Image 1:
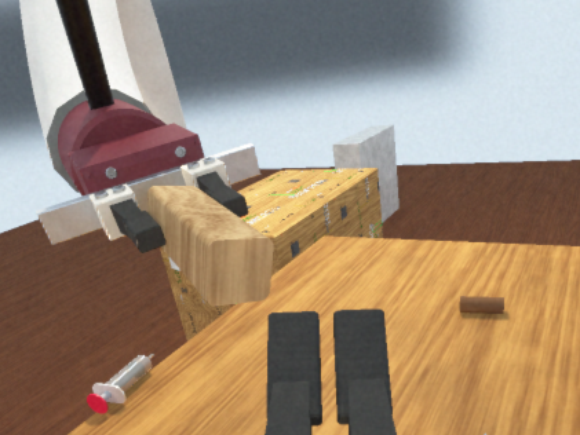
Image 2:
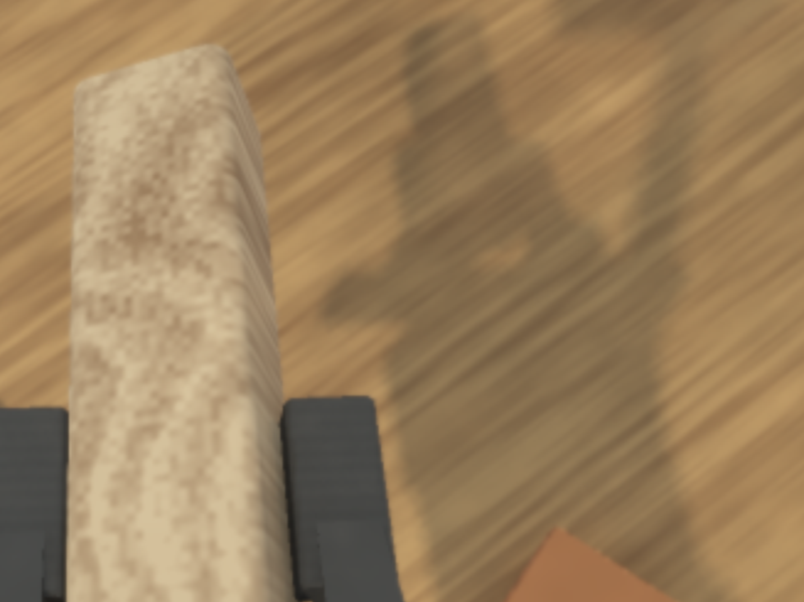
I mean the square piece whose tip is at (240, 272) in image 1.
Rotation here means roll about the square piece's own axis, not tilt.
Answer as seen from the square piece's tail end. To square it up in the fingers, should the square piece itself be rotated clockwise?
Yes
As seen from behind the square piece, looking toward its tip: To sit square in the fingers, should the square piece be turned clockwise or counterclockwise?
Clockwise
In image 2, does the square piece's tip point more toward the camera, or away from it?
Away
